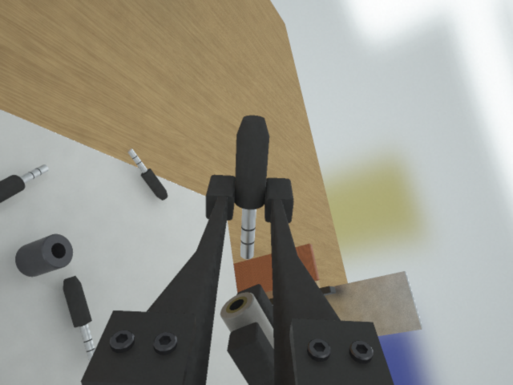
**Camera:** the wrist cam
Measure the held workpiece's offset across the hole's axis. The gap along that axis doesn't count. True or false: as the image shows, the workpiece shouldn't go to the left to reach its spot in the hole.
False
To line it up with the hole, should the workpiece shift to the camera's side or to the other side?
the camera's side
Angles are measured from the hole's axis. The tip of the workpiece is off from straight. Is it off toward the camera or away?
away
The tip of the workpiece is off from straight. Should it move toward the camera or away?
toward
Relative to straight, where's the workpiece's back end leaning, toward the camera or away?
It's leaning toward the camera.
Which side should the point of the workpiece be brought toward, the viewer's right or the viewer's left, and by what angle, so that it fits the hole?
The viewer's right, 24.4°
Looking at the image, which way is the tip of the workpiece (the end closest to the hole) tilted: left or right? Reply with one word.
left
